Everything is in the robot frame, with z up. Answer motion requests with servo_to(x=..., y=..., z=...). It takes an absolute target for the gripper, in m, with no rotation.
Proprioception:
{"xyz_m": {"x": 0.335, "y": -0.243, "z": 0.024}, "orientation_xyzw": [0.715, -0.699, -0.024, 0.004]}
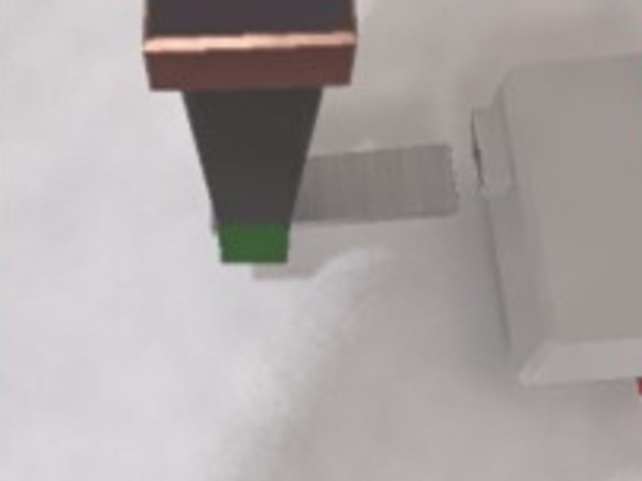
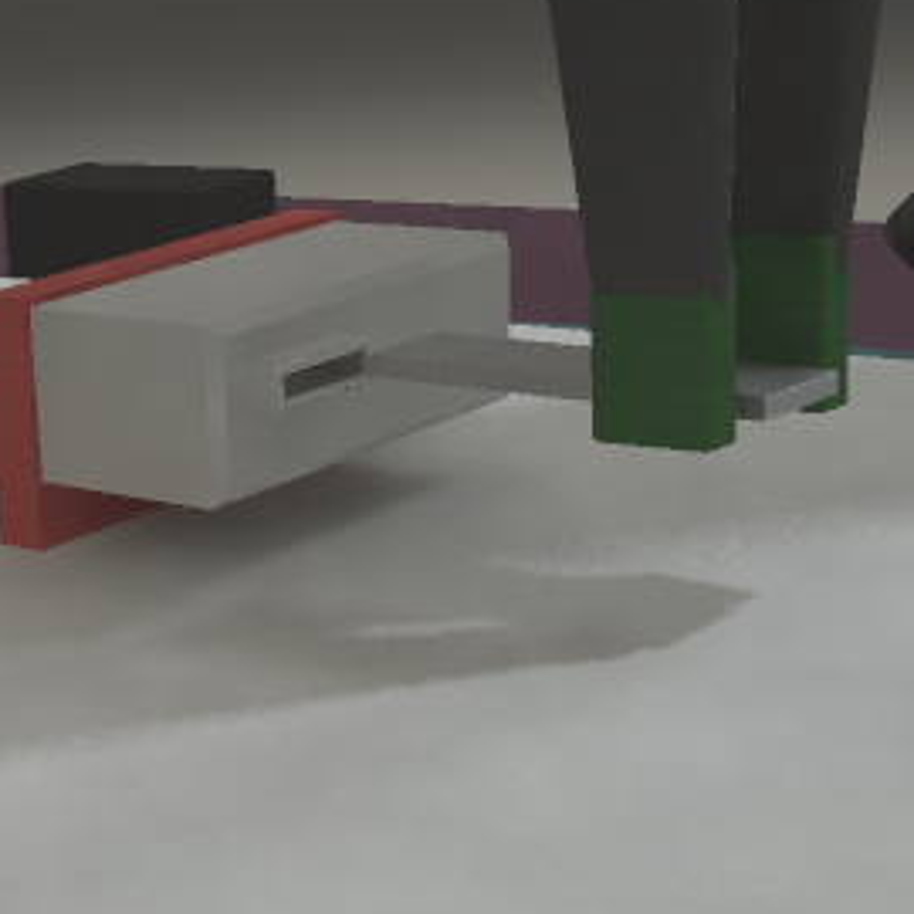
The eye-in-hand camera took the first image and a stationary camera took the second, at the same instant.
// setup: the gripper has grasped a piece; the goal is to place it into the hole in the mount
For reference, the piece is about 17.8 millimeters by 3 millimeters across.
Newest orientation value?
[0.715, -0.699, -0.024, 0.004]
